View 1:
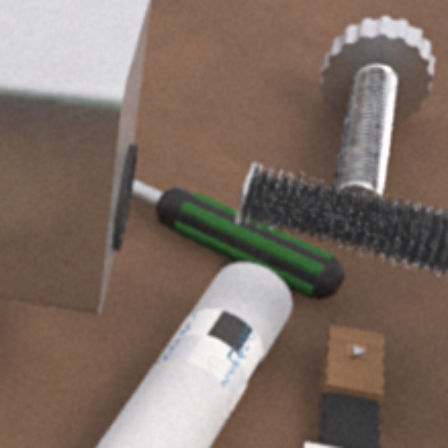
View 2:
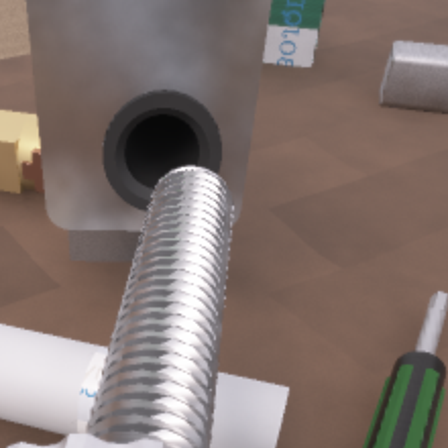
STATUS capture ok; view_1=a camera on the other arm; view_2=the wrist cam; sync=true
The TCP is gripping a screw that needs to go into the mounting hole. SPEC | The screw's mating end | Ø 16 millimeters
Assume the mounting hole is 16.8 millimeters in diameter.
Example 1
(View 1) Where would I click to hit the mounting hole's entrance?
[128, 198]
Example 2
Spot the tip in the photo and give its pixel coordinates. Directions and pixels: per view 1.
[243, 192]
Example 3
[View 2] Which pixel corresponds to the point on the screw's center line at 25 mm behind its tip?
[177, 283]
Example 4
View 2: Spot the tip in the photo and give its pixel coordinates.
[191, 205]
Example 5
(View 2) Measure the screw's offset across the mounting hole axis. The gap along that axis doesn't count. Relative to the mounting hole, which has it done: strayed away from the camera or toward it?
toward
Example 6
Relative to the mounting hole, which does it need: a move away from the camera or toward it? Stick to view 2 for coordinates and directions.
away
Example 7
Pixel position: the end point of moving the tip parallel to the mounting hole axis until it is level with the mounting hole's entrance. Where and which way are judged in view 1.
[132, 177]
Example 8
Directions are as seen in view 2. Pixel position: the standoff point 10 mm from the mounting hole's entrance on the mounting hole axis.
[163, 178]
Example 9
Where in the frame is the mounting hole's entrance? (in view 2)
[162, 157]
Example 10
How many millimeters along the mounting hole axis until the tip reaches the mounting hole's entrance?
28 mm
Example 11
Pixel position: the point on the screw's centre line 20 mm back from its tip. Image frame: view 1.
[325, 213]
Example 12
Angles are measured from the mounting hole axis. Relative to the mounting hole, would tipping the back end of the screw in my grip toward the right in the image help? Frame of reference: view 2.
Yes
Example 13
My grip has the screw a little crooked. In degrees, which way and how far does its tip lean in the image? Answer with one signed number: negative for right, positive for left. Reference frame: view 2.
-9°
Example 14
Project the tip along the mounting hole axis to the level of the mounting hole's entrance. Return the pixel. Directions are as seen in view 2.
[183, 142]
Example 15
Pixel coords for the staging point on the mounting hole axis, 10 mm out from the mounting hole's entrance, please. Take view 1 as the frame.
[168, 204]
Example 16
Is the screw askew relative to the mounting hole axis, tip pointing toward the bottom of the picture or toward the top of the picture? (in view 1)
Up
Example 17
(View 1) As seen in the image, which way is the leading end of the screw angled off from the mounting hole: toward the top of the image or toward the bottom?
top
